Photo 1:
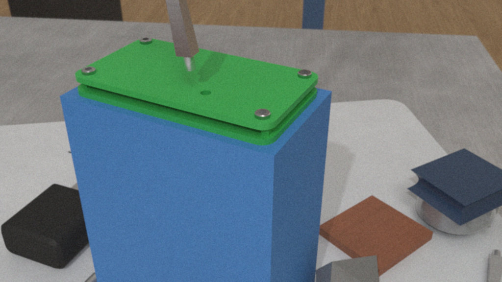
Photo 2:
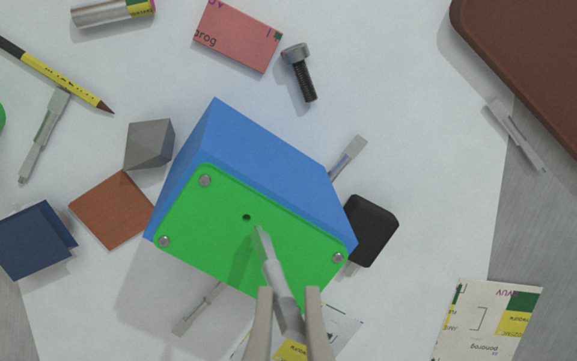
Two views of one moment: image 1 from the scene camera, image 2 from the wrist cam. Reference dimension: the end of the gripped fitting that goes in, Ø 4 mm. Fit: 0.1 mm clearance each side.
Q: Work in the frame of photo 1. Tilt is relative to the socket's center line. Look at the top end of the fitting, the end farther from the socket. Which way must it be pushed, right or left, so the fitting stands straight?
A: Right

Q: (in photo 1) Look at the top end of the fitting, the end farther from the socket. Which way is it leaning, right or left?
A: Left

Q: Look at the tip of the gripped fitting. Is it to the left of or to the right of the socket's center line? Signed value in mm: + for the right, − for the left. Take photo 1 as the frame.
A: -5.0

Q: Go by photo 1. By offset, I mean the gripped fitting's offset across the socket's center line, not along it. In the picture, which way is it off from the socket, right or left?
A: left

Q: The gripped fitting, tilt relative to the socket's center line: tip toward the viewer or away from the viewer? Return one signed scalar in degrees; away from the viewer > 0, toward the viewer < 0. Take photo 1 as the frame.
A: 0

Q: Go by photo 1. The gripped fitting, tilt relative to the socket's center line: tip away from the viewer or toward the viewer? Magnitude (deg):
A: 0 deg

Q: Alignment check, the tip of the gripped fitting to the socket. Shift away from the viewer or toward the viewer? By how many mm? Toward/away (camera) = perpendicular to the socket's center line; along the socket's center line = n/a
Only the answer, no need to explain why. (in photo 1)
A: 0.8 mm toward
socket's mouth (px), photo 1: (205, 92)
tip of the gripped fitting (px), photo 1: (191, 69)
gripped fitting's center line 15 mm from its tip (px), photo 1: (182, 31)
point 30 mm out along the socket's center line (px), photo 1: (202, 15)
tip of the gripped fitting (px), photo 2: (257, 228)
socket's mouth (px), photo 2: (246, 218)
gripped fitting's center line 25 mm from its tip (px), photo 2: (266, 255)
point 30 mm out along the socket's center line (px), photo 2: (246, 249)
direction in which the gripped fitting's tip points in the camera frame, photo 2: [-0.23, -0.37, 0.90]
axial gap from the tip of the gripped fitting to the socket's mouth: 9.5 mm
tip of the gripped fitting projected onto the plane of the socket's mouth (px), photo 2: (256, 219)
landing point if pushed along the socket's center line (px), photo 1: (192, 92)

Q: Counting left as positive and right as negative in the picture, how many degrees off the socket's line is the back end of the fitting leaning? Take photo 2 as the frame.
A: -8°

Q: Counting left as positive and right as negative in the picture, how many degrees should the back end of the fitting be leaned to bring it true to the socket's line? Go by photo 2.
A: 8°
